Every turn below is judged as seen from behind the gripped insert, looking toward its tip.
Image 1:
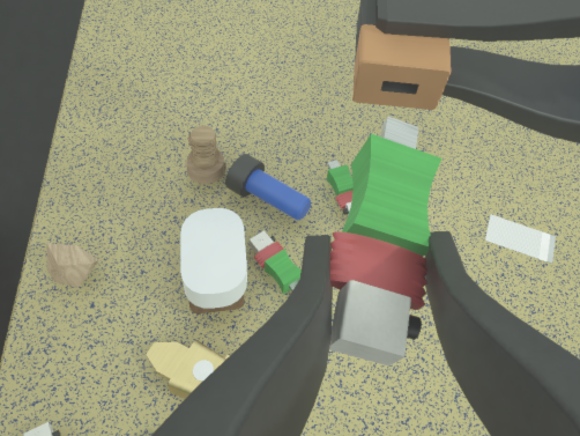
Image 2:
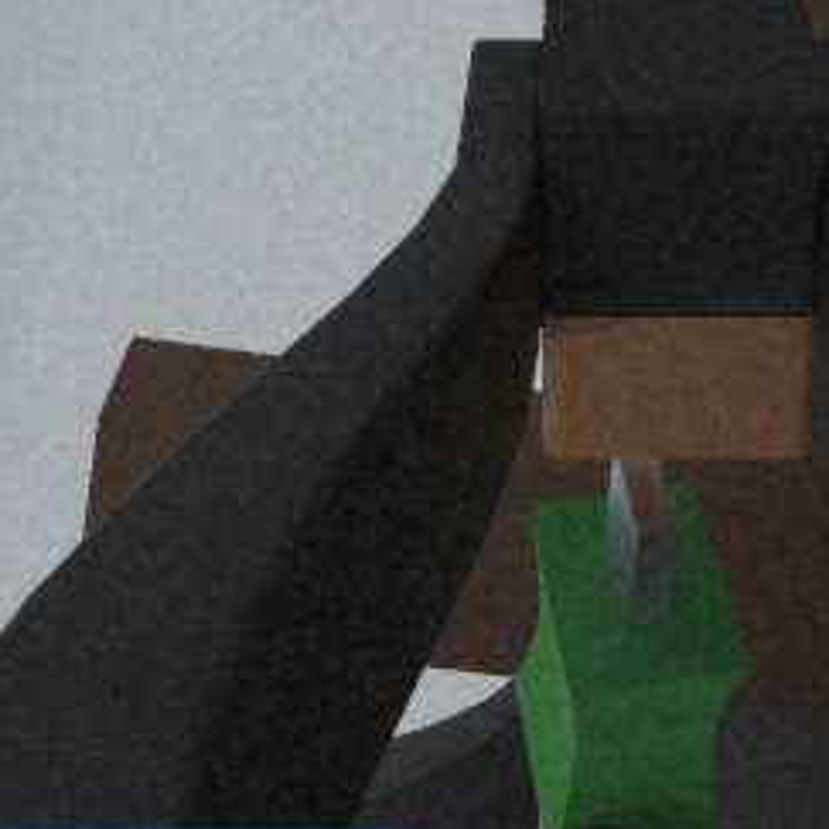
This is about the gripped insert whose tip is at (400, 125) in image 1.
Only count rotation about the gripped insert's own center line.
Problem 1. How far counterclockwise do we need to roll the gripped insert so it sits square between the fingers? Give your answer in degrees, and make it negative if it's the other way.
20

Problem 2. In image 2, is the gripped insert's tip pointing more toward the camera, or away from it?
toward

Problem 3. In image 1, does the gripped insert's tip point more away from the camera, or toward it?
away
